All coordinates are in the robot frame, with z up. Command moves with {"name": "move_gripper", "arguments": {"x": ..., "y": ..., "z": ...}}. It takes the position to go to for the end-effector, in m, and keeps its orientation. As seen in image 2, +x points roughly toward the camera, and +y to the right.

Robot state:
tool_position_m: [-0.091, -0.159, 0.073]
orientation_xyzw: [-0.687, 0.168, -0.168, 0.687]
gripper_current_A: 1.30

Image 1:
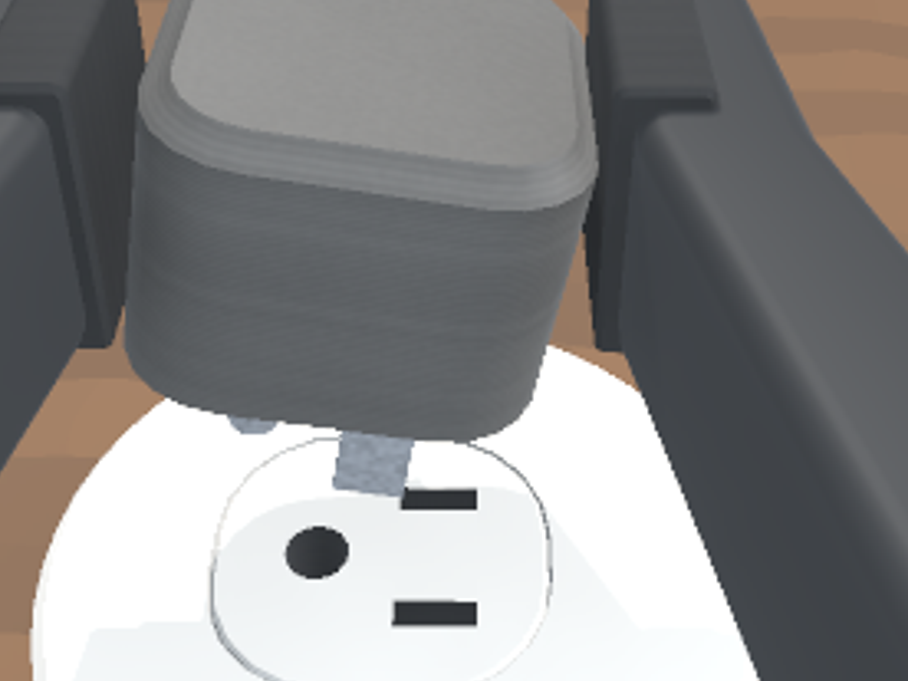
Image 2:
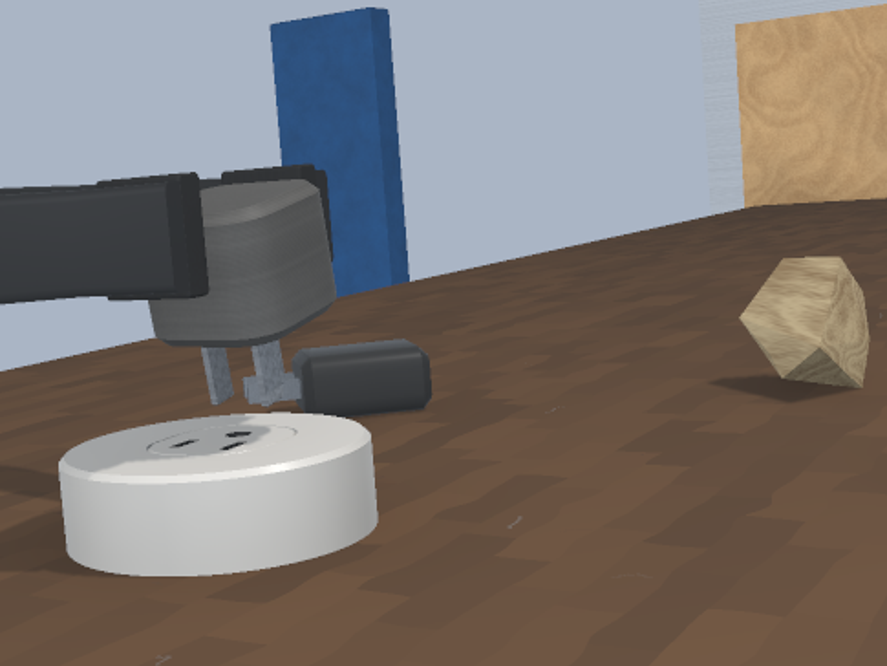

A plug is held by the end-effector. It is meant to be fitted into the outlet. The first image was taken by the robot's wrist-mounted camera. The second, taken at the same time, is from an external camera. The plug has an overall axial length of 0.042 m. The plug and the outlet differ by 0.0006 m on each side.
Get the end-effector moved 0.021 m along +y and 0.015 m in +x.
{"name": "move_gripper", "arguments": {"x": -0.076, "y": -0.138, "z": 0.073}}
